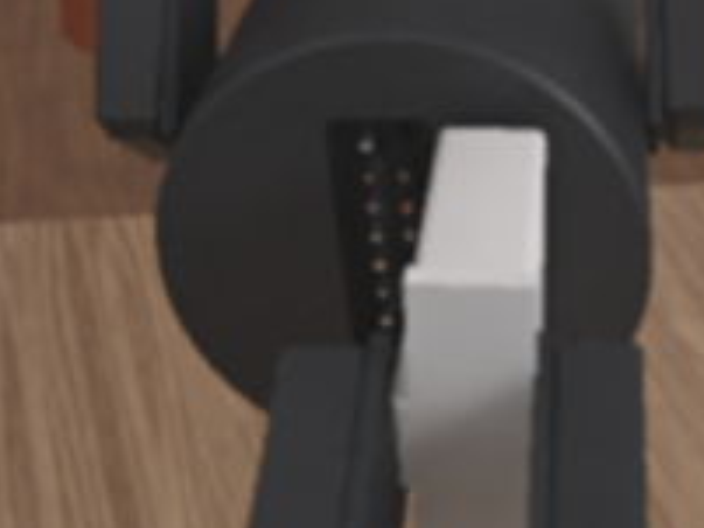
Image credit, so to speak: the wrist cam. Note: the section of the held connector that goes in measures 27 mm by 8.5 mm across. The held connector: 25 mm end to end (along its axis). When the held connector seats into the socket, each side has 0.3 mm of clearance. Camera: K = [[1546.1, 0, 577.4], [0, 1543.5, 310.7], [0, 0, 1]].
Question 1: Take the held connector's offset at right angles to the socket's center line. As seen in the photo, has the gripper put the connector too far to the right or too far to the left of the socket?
It has put it too far to the right.
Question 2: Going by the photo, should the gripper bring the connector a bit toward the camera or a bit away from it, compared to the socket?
A bit away from the camera, 2.5 mm.
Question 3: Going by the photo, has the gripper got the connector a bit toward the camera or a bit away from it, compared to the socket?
A bit toward the camera, 2.5 mm.
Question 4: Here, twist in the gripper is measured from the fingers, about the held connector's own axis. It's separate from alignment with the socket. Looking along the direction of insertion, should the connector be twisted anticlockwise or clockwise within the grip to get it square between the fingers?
anticlockwise
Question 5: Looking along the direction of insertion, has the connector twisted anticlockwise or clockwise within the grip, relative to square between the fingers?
clockwise
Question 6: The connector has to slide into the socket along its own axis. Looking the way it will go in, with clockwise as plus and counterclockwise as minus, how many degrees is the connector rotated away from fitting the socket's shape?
+3°
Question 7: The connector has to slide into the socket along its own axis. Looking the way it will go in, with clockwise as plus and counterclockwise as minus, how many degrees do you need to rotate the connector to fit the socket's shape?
-3°
